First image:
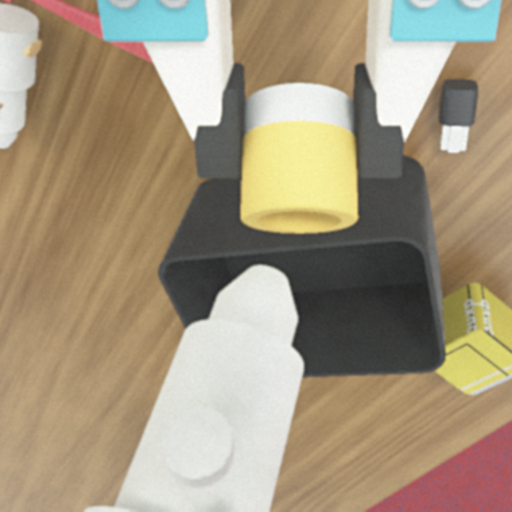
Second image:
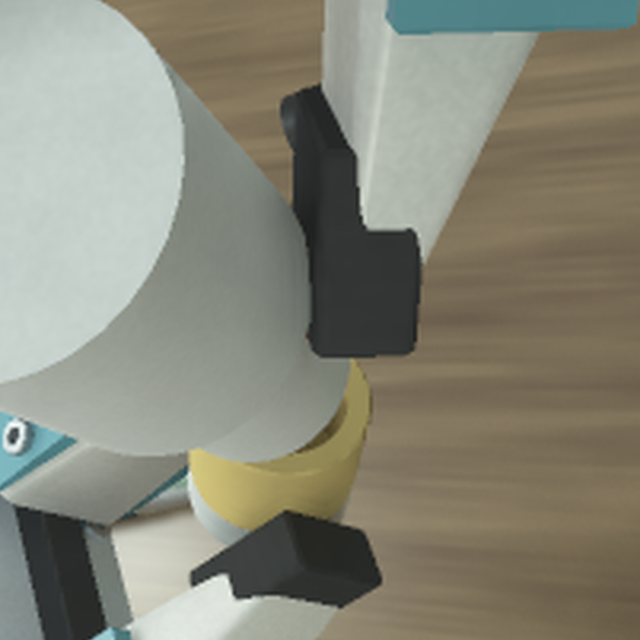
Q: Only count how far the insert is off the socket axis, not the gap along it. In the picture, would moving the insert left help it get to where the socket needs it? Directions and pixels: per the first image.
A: No

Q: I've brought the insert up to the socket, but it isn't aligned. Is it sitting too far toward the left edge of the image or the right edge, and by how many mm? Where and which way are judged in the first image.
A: The left edge, 6.0 mm

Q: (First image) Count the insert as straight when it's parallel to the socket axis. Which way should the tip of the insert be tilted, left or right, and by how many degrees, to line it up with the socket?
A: Left, 13.9 degrees

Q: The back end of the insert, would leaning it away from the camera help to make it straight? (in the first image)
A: Yes

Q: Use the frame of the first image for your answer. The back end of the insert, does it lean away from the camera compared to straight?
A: No

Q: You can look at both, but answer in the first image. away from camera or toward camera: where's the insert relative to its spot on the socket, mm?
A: toward camera, 1.5 mm
